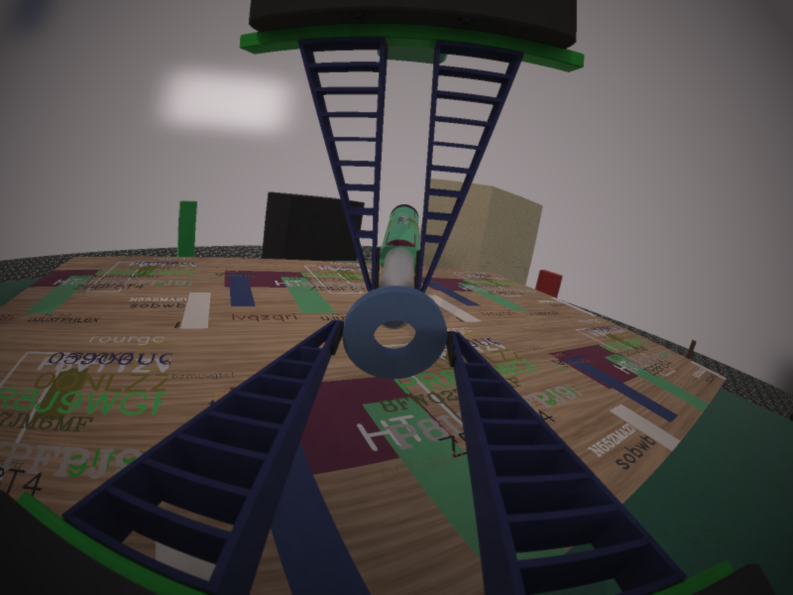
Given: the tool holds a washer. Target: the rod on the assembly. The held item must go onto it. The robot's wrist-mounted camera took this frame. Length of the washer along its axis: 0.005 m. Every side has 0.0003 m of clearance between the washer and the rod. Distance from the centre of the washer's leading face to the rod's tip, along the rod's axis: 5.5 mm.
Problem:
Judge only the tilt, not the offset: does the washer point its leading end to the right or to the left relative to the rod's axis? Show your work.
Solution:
Leading end at (394, 331)
10 mm back along its center line: (395, 347)
If it were straight, that would be at (392, 347)
The difference has a component of 3.1 px to the right
At about 3.02 px/mm, that's 3.1 / 3.02 = 1.0 mm
Its rear end leans asin(1.0 / 10) = 6° that way, so its leading end points to the left
Answer: Left
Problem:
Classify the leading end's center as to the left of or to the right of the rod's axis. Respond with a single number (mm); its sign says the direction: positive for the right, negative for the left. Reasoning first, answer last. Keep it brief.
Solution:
Leading end at (394, 331), rod at (393, 315)
Gap along the axis ≈ 5.5 mm
Pushed straight on, it lands at (395, 323)
Its miss has a component of 3.2 px to the right
Scale that way ≈ 2.72 px/mm
Offset = 3.2 / 2.72 = 1.2 mm
Answer: 1.2
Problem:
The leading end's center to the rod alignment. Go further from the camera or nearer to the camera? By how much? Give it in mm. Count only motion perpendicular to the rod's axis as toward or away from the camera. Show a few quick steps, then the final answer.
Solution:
Leading end at (394, 331), rod at (393, 315)
Gap along the axis ≈ 5.5 mm
Pushed straight on, it lands at (395, 323)
Its miss has a component of 7.5 px further from the camera
Scale that way ≈ 2.34 px/mm
Offset = 7.5 / 2.34 = 3.2 mm
Answer: 3.2 mm nearer
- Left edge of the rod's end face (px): (378, 313)
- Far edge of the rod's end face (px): (391, 327)
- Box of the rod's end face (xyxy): [378, 302, 407, 327]
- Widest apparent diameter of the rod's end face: 29 px
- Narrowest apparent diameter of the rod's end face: 25 px
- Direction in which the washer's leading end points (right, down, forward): [-0.05, -0.48, 0.88]
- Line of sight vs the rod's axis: 30 degrees
